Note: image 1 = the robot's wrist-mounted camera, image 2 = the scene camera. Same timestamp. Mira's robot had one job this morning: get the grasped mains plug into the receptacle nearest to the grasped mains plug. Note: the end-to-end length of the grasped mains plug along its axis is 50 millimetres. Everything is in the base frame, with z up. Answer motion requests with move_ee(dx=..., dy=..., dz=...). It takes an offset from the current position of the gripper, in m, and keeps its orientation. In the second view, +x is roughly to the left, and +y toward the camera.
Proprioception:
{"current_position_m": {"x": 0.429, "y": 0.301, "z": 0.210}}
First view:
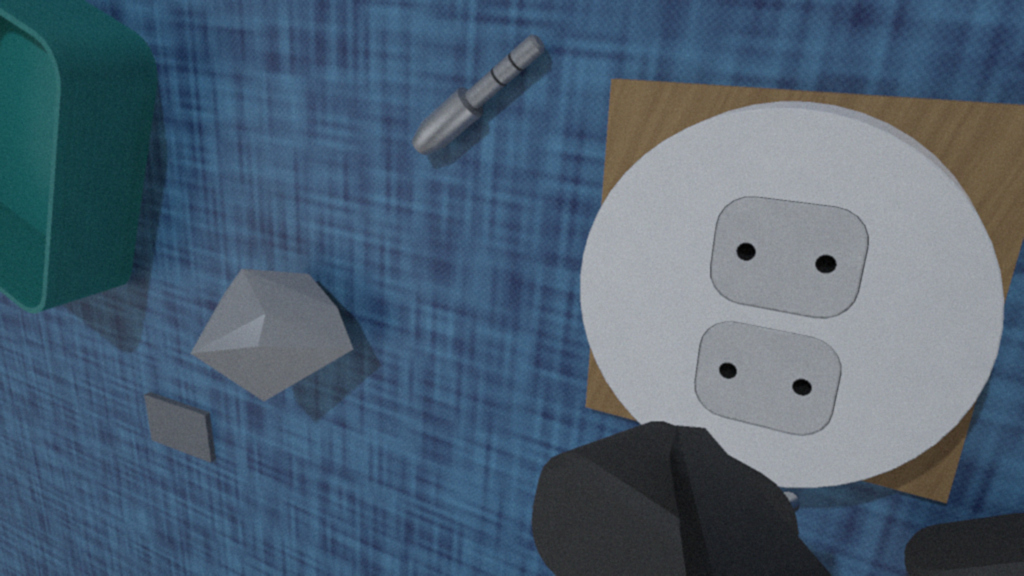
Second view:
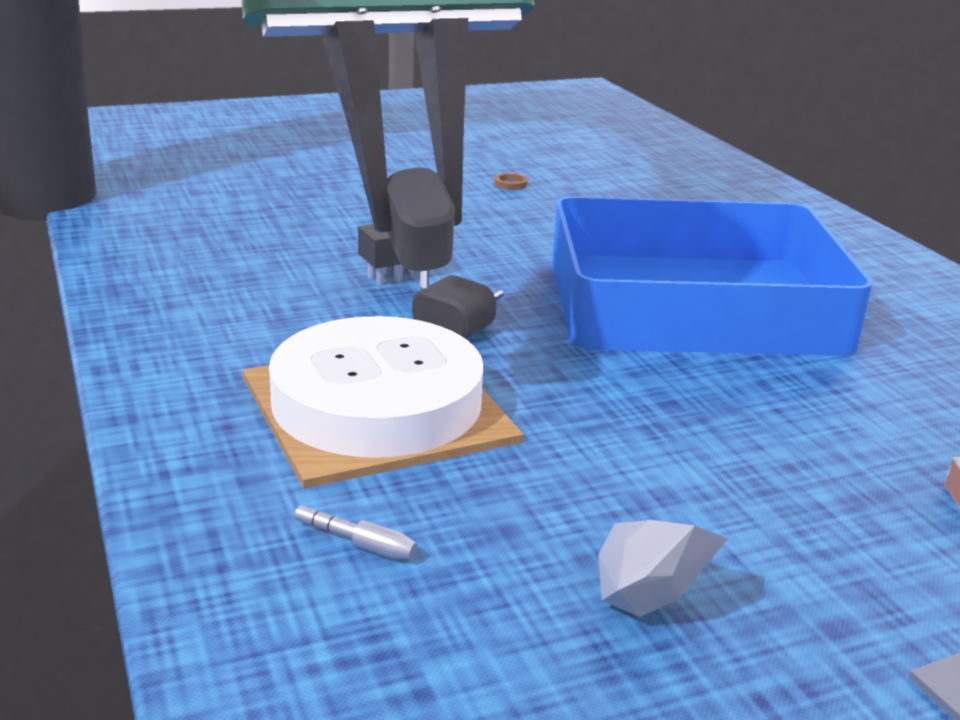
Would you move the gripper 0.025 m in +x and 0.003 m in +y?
move_ee(dx=0.025, dy=0.003, dz=0.000)
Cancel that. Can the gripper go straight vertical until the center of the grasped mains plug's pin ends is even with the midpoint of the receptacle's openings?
move_ee(dx=0.000, dy=0.000, dz=-0.042)
